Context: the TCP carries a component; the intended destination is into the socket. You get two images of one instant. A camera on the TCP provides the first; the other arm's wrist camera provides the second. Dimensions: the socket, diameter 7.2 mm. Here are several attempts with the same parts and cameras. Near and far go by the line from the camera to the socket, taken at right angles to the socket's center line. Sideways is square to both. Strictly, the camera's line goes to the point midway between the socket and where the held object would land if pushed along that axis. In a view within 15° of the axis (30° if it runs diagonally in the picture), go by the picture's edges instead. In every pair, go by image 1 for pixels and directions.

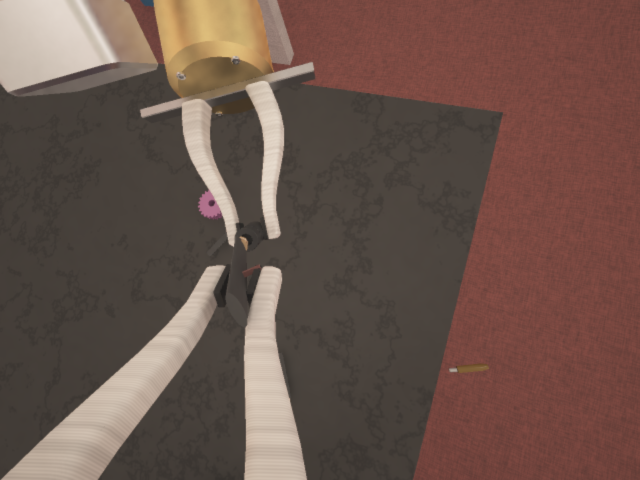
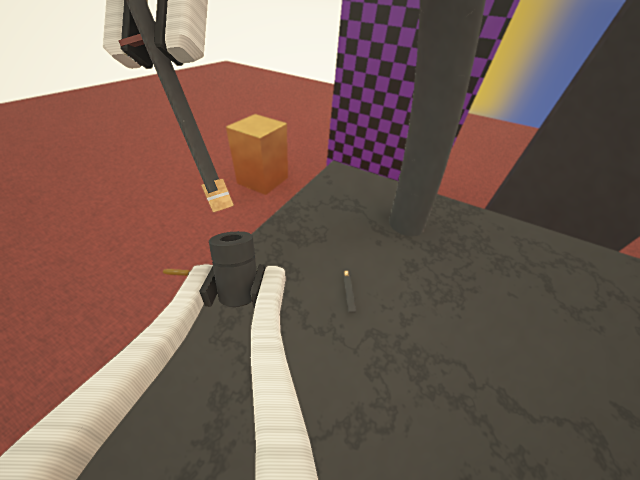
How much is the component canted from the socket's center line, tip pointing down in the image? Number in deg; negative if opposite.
-0.2
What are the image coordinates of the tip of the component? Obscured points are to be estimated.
[241, 242]
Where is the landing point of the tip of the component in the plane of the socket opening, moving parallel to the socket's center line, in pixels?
[246, 237]

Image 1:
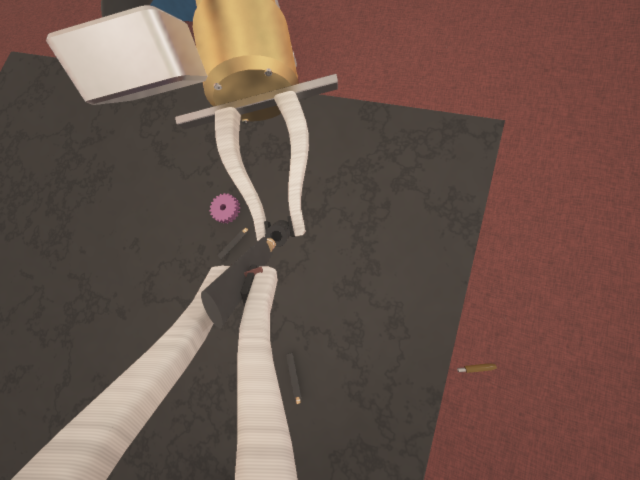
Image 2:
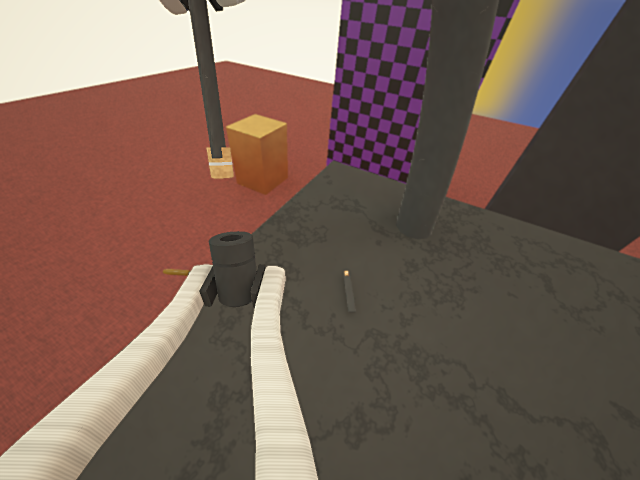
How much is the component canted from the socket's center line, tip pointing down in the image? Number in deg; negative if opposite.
0.0
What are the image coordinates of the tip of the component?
[269, 244]
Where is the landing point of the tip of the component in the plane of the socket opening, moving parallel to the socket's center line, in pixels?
[276, 236]

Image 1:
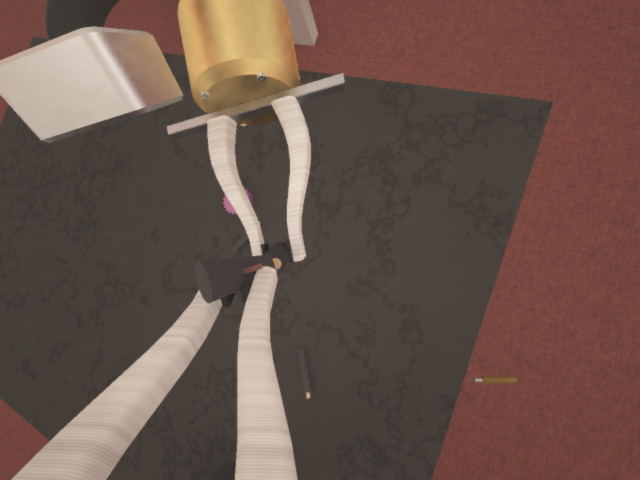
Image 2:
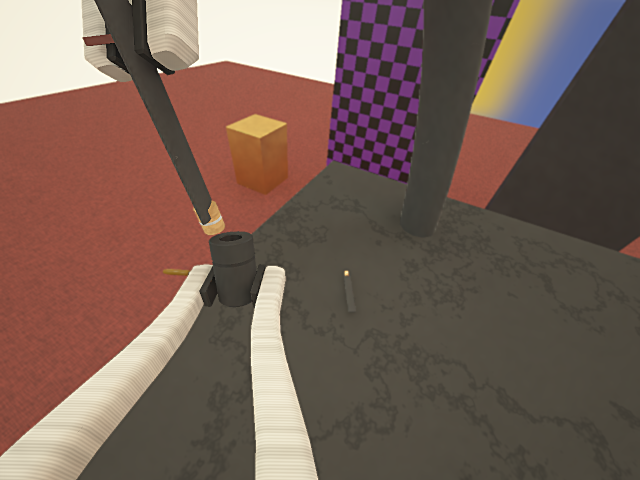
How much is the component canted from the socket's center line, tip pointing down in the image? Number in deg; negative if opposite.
+19.7
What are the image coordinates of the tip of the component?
[275, 263]
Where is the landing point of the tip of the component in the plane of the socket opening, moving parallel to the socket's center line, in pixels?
[277, 261]

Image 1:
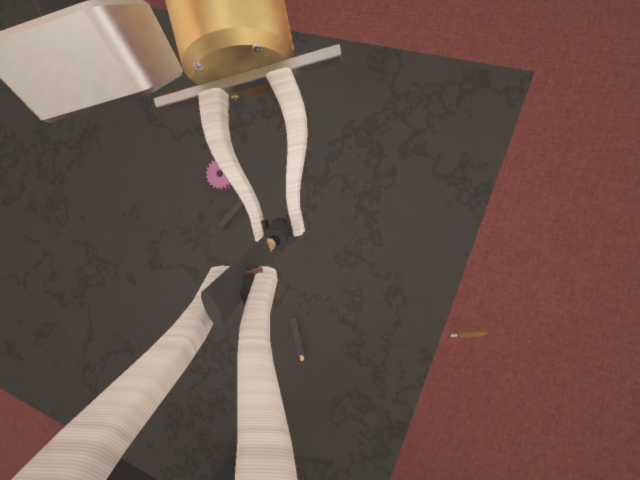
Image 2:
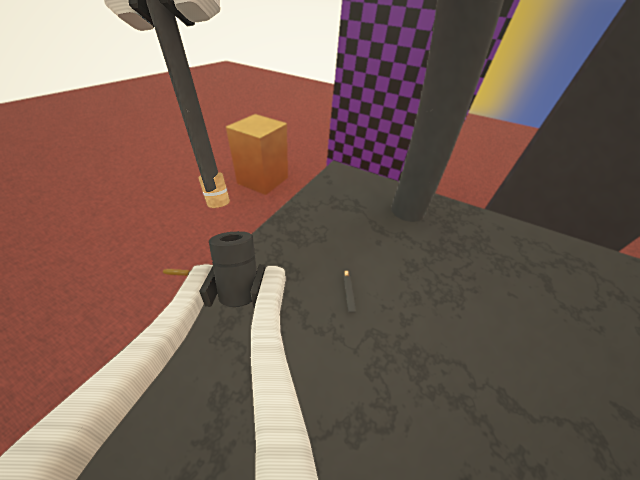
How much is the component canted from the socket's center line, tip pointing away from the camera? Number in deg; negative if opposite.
+10.5
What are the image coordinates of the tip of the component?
[269, 244]
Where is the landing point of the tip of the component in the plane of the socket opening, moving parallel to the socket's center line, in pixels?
[273, 235]
